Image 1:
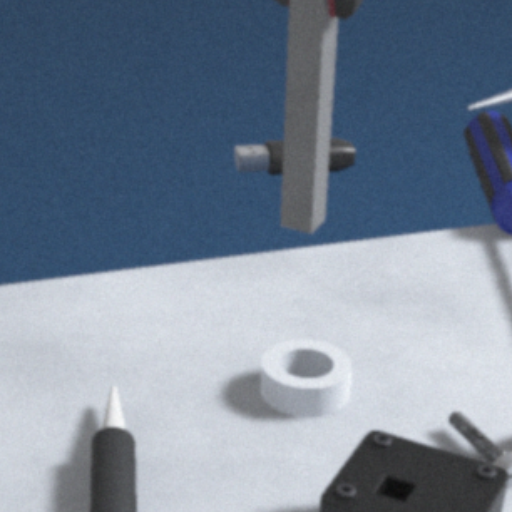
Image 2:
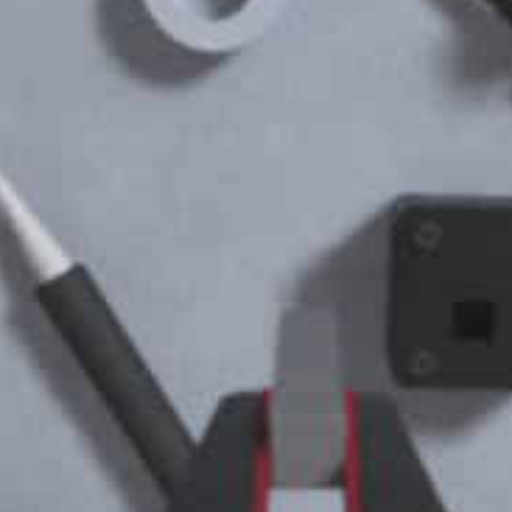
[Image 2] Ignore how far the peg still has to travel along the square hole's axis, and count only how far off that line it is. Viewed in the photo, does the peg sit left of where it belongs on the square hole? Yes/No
Yes

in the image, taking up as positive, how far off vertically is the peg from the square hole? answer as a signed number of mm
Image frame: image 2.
+9.4 mm
